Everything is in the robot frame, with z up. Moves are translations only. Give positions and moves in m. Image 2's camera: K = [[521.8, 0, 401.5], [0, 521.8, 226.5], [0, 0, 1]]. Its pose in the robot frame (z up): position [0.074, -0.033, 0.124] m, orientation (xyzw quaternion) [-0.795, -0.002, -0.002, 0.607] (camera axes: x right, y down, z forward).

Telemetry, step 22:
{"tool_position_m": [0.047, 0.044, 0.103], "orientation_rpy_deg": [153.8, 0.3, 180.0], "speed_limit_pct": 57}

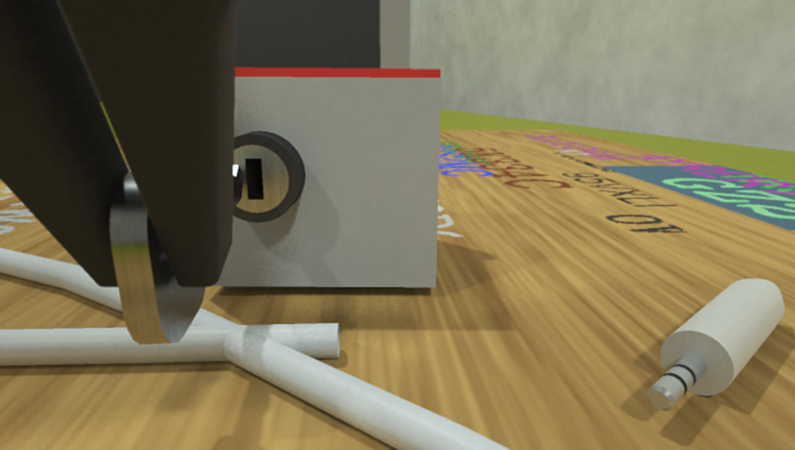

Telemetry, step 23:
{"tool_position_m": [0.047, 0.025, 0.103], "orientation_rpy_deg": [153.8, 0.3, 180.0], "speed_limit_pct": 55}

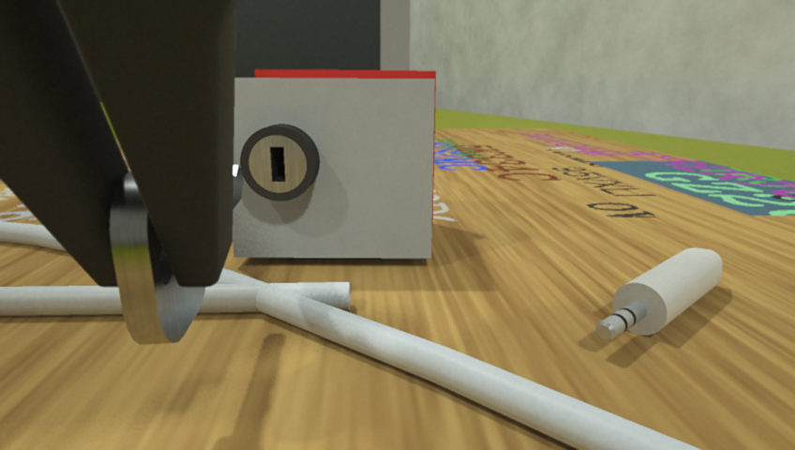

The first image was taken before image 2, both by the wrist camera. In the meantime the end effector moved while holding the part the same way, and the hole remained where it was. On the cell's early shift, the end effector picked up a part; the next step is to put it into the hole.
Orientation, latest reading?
[153.8, 0.3, 180.0]

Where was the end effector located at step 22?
[0.047, 0.044, 0.103]
